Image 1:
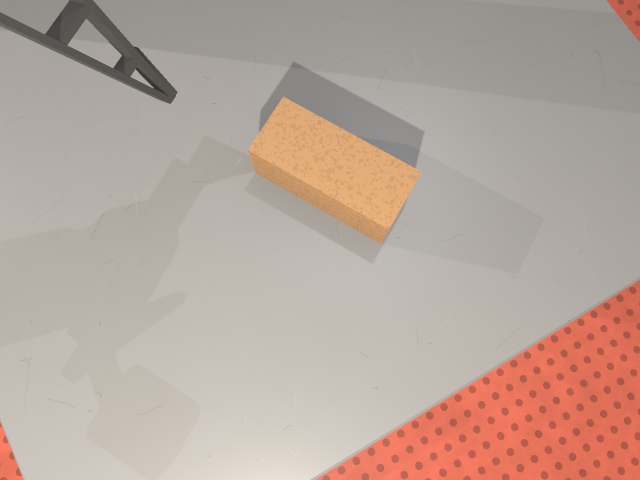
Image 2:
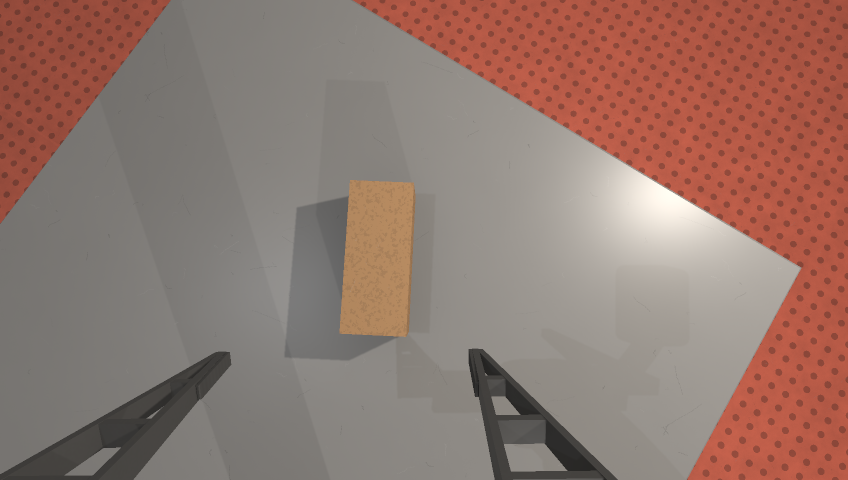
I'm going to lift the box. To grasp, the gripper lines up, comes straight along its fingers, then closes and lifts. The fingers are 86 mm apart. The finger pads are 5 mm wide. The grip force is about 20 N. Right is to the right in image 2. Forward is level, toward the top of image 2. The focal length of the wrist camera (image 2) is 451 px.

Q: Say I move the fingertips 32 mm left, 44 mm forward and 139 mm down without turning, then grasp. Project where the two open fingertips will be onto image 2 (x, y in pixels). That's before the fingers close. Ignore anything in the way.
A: (275, 263) and (401, 262)

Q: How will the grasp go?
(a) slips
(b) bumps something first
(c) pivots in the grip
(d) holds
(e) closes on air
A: b

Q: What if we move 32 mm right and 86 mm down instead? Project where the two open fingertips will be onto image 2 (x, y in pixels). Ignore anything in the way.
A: (356, 337) and (513, 335)

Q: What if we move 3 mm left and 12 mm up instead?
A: (207, 362) and (463, 359)

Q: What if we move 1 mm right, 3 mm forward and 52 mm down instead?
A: (280, 336) and (459, 334)

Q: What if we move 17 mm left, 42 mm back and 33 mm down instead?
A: (218, 448) and (421, 446)
